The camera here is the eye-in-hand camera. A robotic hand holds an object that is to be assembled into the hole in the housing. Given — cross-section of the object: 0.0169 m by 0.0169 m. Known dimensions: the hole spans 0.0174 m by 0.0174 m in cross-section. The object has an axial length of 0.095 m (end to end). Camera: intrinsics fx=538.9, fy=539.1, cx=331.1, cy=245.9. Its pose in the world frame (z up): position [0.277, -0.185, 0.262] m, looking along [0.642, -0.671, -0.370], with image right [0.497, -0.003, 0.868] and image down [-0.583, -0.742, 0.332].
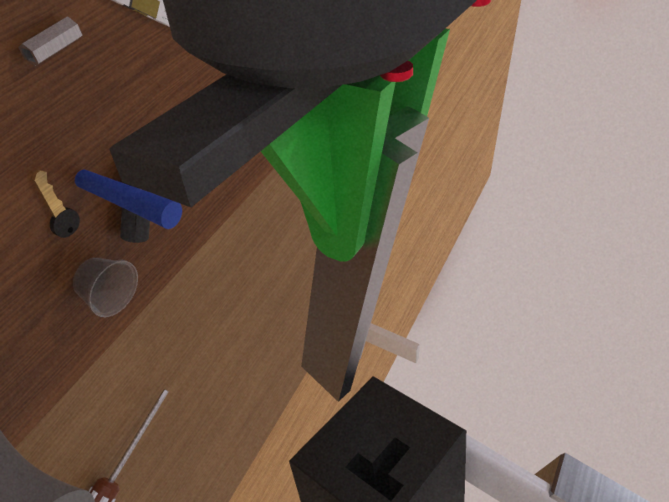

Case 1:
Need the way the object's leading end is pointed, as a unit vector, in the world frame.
[0.03, -0.99, -0.14]
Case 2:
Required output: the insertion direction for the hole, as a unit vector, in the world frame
[-0.04, -0.98, 0.17]
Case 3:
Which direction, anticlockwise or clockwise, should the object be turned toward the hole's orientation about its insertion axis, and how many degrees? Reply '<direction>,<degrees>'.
anticlockwise,2
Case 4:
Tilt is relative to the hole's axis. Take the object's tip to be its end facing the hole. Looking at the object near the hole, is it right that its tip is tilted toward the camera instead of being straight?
No
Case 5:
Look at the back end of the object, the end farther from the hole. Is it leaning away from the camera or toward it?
Toward it
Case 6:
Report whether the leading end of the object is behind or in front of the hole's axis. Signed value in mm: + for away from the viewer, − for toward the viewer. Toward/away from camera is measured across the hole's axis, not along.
27.8
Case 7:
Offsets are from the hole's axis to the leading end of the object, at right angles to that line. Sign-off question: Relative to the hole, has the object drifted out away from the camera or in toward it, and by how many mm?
Out away from the camera, 27.8 mm
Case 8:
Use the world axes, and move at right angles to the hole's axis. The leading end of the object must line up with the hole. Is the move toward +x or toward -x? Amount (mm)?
-x, 16.7 mm
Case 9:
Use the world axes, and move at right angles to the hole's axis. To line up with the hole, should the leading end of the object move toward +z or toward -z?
+z
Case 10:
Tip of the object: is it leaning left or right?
Left.
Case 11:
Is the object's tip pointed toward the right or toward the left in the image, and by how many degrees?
Toward the left, 12°
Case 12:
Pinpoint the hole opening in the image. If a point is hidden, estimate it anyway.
(385, 462)
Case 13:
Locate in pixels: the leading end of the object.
(337, 368)
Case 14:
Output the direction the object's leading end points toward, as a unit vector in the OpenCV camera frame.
[-0.11, 0.67, 0.73]
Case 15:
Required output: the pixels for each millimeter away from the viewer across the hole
3.0
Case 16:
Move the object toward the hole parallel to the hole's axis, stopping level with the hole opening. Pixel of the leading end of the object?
(342, 394)
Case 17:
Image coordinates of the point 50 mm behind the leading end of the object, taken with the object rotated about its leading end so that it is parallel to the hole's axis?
(315, 244)
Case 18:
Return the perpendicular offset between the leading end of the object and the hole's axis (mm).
29.7 mm
